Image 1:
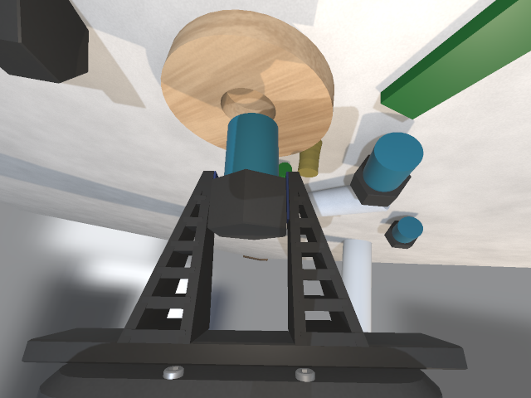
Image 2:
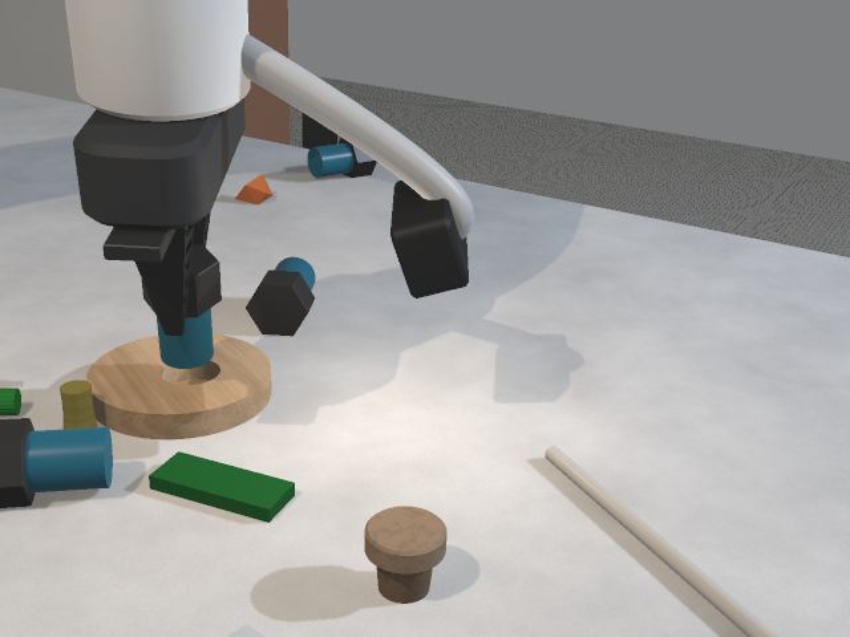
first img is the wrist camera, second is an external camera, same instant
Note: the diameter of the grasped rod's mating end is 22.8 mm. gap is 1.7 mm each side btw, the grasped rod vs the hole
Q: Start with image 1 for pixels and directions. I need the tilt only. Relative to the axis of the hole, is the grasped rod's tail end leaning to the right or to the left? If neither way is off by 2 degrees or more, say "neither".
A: Right

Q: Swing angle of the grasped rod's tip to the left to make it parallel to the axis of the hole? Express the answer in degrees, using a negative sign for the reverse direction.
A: -8

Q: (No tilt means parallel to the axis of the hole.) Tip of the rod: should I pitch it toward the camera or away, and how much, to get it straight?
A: Toward, 3°

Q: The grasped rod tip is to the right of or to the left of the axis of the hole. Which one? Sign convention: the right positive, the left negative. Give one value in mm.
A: 4.1

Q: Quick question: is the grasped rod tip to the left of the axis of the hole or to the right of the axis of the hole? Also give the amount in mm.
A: 4.1 mm right
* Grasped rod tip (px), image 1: (253, 129)
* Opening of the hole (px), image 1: (248, 109)
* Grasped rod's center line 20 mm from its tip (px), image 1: (251, 169)
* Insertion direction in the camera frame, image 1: [0.15, -0.94, 0.31]
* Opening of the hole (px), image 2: (190, 371)
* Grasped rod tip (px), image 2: (187, 354)
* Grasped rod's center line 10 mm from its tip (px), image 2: (185, 335)
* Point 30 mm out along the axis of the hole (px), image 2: (186, 309)
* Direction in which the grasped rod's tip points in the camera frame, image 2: [-0.06, 0.85, 0.53]
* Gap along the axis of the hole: 10.6 mm
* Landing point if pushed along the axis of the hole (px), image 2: (188, 375)
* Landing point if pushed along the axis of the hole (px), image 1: (257, 110)
